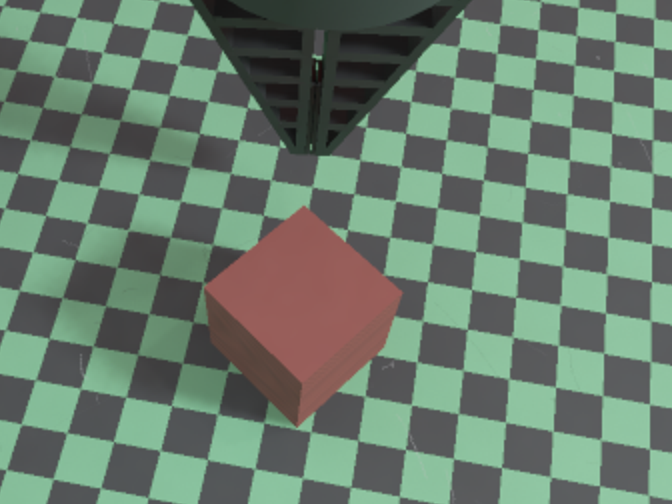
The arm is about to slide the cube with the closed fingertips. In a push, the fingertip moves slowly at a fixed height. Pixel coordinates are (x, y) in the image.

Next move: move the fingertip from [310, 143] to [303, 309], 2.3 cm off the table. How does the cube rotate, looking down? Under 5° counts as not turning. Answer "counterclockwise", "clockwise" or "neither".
neither
